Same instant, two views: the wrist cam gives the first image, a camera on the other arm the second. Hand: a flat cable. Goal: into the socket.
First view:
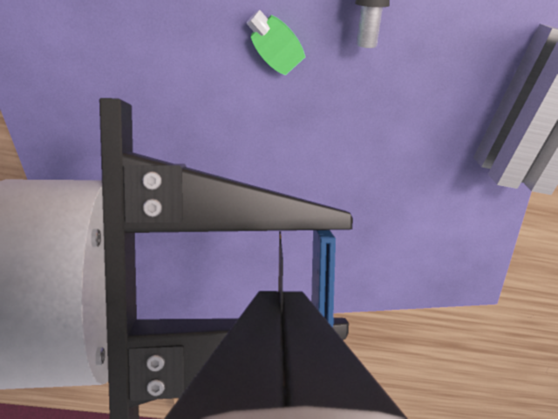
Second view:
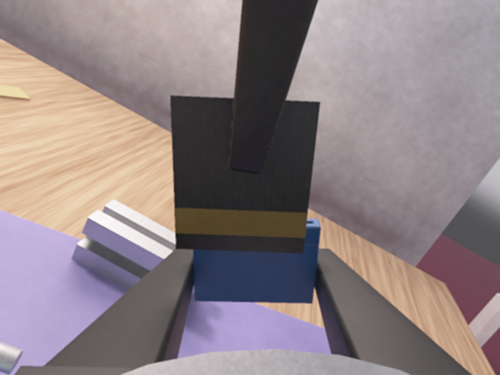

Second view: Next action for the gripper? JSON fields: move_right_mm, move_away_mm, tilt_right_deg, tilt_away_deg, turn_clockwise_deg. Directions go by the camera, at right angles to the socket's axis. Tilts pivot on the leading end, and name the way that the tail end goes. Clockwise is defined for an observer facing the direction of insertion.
{"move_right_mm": 3.8, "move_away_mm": 14.5, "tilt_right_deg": -1, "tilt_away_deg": 0, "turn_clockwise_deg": 0}

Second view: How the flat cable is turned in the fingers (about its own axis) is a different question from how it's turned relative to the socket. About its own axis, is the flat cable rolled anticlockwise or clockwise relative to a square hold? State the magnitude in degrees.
0.0°

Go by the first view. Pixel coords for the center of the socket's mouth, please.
[326, 289]

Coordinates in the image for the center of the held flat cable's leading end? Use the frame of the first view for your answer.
[279, 276]

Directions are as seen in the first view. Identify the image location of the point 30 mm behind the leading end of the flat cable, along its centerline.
[281, 313]

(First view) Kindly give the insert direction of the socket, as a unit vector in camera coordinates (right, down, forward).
[-0.02, -0.13, 0.99]

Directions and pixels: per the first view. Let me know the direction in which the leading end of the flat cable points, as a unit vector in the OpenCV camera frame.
[-0.02, -0.15, 0.99]

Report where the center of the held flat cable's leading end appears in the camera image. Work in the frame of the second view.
[239, 250]

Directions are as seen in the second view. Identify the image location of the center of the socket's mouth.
[256, 221]

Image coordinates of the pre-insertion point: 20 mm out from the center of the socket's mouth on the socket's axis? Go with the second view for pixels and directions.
[259, 145]

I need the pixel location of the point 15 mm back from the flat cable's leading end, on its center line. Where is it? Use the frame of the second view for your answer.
[242, 187]

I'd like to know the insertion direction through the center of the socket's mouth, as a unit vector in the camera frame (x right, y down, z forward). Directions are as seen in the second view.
[-0.03, 0.91, 0.41]

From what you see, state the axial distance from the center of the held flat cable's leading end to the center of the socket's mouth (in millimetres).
0.5 mm

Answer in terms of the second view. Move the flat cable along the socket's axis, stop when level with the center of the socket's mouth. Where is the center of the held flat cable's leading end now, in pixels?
[239, 252]

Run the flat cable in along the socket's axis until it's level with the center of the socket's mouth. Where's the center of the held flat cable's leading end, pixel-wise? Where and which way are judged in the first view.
[279, 276]
